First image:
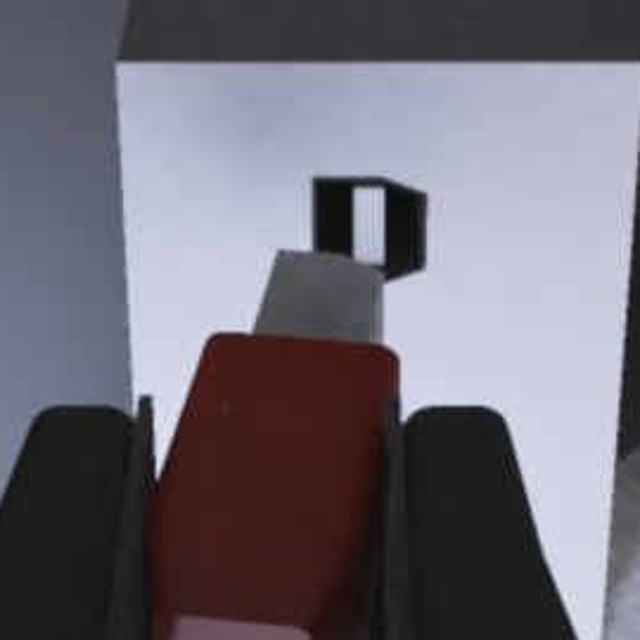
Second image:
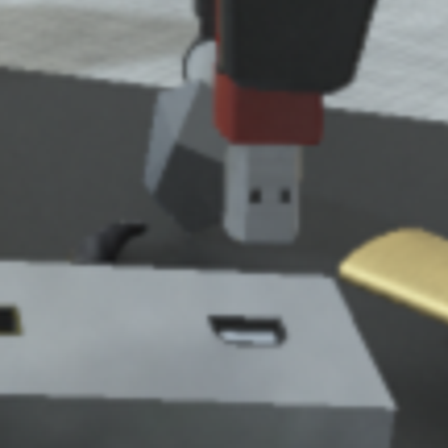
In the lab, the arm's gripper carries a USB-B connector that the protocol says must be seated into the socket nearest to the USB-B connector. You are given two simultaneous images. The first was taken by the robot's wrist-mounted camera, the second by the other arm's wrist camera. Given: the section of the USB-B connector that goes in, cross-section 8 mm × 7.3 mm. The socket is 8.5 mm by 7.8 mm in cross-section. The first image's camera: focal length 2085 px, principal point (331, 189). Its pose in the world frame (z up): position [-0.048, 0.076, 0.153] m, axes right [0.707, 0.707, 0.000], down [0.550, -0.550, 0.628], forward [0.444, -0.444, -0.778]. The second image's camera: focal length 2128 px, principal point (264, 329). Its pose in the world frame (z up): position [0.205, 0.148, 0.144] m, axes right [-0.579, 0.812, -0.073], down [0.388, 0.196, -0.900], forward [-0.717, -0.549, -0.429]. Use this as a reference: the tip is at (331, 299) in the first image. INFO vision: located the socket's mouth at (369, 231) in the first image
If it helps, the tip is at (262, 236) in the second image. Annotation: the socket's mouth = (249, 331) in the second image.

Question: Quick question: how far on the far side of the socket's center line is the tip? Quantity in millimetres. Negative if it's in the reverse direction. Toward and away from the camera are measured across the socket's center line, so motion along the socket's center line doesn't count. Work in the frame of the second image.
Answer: 2.9
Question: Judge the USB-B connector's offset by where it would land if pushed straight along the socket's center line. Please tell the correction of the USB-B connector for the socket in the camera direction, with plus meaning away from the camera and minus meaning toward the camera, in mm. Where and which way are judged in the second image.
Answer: -2.9 mm
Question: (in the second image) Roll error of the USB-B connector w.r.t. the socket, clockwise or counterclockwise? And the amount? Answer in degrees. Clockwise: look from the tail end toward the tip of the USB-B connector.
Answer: 0 degrees
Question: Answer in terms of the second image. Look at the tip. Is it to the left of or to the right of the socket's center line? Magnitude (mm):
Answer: 0.2 mm right
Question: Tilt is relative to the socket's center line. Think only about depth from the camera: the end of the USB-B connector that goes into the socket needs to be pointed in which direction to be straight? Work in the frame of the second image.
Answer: Away from the camera
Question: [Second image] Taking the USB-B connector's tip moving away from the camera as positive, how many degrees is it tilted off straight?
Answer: -8°
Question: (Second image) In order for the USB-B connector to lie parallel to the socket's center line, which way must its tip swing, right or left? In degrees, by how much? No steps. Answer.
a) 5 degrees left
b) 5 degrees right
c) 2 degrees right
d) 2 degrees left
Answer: a
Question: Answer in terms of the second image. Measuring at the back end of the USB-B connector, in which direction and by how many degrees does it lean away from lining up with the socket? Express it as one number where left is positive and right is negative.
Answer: +5°
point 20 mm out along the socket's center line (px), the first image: (374, 379)
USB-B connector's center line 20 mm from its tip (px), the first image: (283, 482)
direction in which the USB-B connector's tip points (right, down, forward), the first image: [0.15, -0.51, 0.85]
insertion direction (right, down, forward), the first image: [0.00, -0.46, 0.89]
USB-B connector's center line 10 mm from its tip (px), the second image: (266, 152)
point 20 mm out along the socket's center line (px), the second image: (269, 173)
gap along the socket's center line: 11.1 mm
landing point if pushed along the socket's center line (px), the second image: (251, 321)
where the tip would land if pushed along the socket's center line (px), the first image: (331, 222)
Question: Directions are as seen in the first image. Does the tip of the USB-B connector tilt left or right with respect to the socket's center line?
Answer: right
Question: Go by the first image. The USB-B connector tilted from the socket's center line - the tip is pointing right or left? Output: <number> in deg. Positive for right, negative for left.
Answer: 9
